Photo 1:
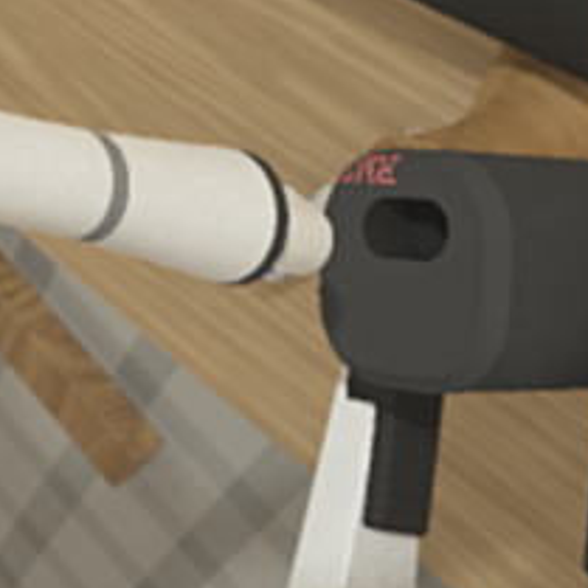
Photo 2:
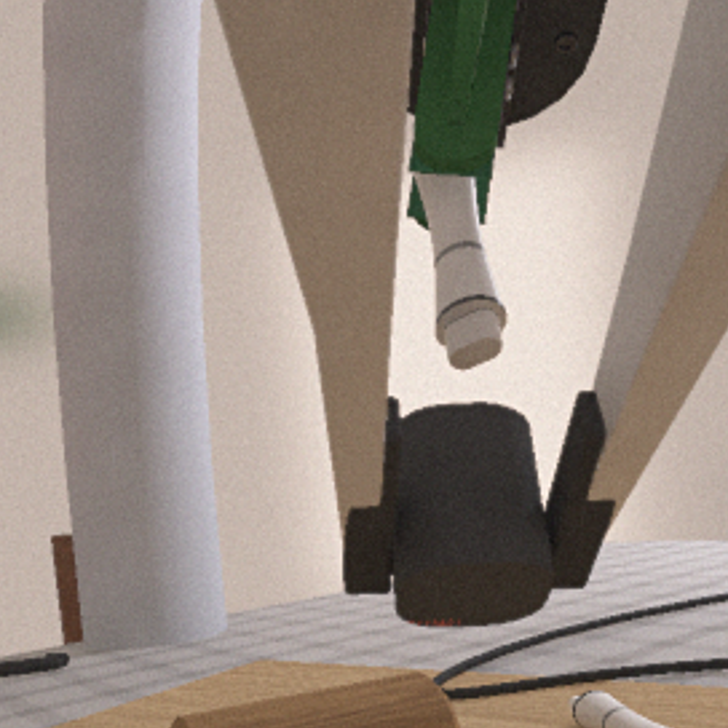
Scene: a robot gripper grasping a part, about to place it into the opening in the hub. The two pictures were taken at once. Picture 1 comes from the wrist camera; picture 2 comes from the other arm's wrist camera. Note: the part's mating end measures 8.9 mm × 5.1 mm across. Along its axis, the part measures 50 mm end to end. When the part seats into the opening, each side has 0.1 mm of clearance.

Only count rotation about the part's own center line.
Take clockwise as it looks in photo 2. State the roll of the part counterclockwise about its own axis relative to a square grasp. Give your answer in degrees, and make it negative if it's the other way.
29
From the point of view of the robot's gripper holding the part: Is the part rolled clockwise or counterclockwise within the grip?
Clockwise
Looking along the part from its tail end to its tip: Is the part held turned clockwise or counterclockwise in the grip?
Clockwise
